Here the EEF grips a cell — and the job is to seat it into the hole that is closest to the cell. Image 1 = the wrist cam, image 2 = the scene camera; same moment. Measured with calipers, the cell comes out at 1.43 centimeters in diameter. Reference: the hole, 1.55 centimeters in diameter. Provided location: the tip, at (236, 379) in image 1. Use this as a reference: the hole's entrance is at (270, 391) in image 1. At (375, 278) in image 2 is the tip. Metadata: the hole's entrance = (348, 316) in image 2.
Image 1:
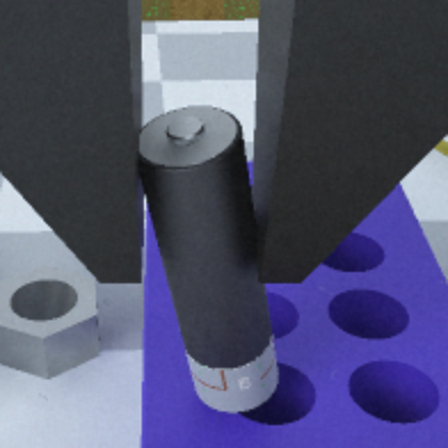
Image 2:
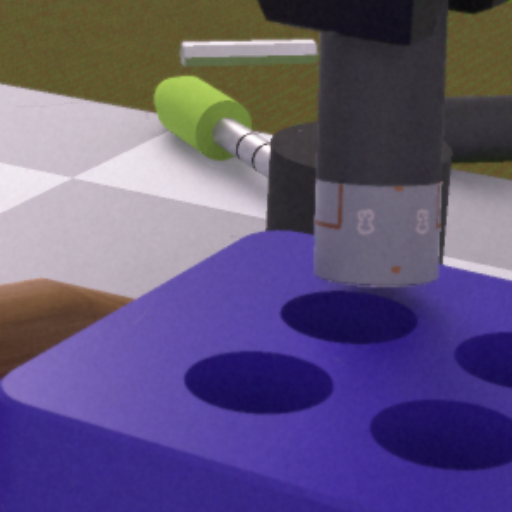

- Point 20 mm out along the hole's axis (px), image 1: (280, 300)
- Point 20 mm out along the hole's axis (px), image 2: (360, 146)
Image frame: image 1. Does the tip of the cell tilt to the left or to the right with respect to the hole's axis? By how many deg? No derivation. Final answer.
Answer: Right, 9°
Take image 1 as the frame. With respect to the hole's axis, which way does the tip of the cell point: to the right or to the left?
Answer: Right
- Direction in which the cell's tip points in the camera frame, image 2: [-0.02, 0.99, 0.12]
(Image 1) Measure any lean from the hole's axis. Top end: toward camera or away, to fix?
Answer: away
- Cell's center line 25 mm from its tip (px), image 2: (382, 59)
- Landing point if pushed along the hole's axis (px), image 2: (374, 300)
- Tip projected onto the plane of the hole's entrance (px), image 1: (235, 391)
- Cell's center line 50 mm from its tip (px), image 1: (186, 135)
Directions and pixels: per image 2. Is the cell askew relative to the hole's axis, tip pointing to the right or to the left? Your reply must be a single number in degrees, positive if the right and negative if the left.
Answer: 2
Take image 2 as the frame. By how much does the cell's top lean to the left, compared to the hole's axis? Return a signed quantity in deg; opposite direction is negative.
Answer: 2
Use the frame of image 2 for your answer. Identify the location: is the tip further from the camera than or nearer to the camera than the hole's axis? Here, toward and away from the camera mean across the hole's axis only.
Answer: Further
